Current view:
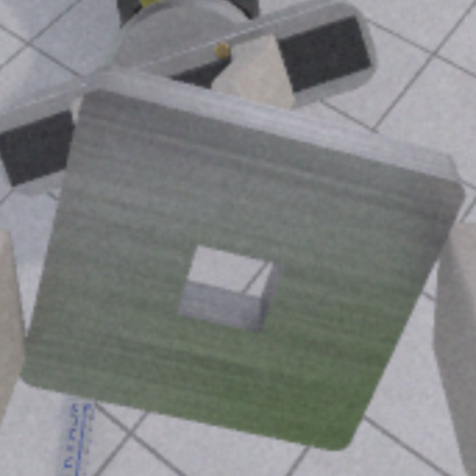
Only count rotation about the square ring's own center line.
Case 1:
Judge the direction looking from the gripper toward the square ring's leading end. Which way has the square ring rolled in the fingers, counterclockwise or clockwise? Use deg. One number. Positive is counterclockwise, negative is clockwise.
-17

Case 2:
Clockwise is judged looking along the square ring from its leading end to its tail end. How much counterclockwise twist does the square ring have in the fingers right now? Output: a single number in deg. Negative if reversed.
+17

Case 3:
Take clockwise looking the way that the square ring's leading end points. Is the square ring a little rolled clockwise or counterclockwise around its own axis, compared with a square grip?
clockwise

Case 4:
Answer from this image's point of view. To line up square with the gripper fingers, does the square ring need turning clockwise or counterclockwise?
counterclockwise
